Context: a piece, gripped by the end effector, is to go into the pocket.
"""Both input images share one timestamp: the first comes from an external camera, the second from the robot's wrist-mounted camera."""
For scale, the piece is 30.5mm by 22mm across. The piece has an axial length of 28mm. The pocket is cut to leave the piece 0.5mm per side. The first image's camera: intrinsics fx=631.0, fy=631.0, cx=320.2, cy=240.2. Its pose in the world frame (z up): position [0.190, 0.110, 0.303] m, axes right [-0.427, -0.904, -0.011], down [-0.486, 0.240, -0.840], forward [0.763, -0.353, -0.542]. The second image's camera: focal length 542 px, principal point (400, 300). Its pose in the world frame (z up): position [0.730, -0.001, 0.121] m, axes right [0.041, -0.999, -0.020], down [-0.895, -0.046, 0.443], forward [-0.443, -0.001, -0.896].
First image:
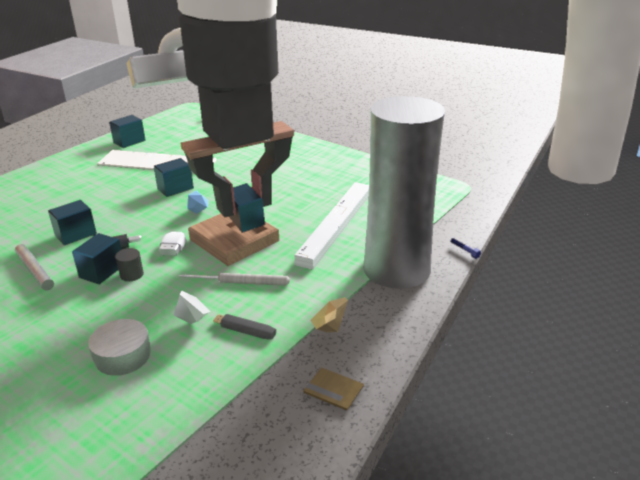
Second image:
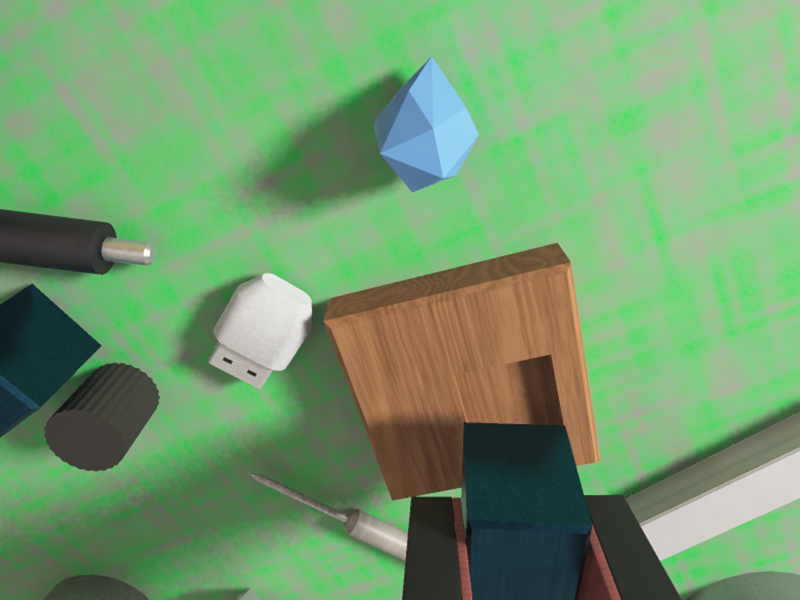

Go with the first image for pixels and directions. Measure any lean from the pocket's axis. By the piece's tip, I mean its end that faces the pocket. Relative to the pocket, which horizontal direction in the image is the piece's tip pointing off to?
Right
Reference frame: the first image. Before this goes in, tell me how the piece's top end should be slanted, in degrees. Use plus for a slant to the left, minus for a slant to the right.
-3°
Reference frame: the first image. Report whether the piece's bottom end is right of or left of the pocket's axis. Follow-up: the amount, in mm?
Right, 0.5 mm
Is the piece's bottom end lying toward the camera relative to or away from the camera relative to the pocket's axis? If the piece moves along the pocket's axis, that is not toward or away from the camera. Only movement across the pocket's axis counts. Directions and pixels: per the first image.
Toward
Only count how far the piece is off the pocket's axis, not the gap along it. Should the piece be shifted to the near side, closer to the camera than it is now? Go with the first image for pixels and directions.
No
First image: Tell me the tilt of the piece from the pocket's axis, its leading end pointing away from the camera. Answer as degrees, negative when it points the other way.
3
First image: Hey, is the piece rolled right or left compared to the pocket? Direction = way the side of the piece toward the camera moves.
Left
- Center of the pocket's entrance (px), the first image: (246, 226)
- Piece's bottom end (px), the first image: (246, 221)
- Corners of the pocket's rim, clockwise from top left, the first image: (225, 224), (246, 215), (268, 228), (247, 238)
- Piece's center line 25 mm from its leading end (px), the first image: (243, 196)
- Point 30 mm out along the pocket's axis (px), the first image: (243, 196)
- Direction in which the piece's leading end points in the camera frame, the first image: [0.05, 0.80, 0.60]
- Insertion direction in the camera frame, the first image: [0.01, 0.84, 0.54]
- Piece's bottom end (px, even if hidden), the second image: (509, 471)
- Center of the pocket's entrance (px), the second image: (513, 417)
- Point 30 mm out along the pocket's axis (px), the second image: (539, 515)
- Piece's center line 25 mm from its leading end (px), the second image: (521, 568)
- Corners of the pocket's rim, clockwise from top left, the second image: (453, 375), (551, 354), (569, 456), (480, 473)
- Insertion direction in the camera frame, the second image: [0.02, -0.44, 0.90]
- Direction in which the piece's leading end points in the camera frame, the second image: [0.08, -0.48, 0.87]
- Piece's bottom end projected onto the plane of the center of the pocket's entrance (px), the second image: (502, 441)
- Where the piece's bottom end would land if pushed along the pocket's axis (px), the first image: (247, 231)
